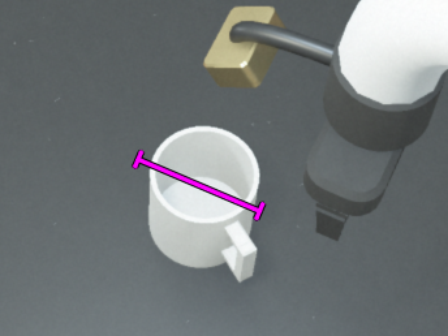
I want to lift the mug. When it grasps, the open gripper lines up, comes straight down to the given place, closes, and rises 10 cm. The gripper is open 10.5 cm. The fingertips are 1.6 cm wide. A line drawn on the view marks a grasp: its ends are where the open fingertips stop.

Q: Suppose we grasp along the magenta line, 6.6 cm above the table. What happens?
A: It's held firmly, and lifts cleanly.
